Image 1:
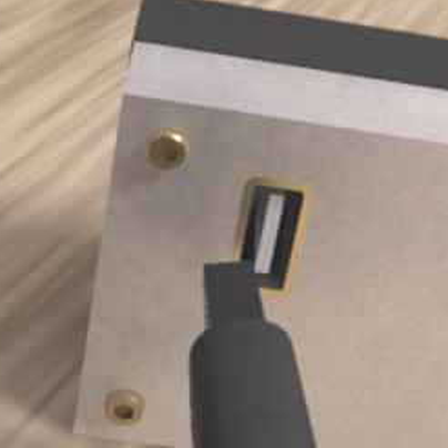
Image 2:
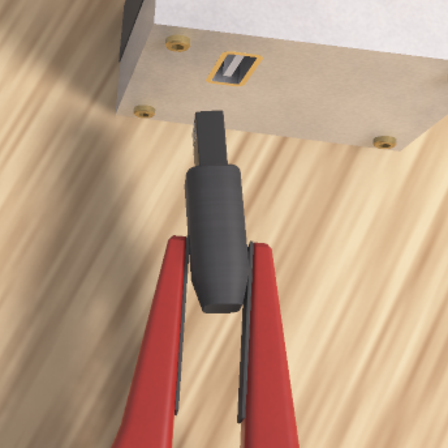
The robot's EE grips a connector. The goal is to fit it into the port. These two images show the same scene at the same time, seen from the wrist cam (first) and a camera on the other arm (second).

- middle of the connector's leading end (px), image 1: (228, 311)
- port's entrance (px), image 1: (269, 238)
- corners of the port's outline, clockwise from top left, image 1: (254, 183), (305, 191), (283, 291), (234, 284)
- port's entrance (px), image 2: (233, 69)
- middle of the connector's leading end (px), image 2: (207, 122)
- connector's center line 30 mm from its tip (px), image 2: (219, 276)
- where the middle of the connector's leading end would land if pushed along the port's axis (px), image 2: (210, 72)
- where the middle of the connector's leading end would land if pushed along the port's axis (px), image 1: (231, 252)
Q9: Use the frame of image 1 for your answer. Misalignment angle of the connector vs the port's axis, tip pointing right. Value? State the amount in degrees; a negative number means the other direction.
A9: -8
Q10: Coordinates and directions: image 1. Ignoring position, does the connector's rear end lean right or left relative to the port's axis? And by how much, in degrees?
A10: right, 8°
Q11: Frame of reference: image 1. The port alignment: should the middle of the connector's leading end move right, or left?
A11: right
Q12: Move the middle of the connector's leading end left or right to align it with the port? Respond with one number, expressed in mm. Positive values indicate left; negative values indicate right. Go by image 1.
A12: -4.2
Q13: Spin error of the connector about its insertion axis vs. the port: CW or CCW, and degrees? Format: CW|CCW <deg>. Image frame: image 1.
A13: CCW 10
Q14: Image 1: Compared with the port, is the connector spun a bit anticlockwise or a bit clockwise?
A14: anticlockwise
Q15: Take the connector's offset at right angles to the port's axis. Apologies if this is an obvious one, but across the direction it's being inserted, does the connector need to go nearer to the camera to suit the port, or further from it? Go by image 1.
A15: nearer
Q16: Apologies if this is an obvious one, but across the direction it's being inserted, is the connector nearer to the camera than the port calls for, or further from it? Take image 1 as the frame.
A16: further
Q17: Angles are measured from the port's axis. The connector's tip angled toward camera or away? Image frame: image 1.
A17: toward
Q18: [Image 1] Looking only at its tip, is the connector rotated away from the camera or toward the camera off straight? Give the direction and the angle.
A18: Toward the camera, 2°
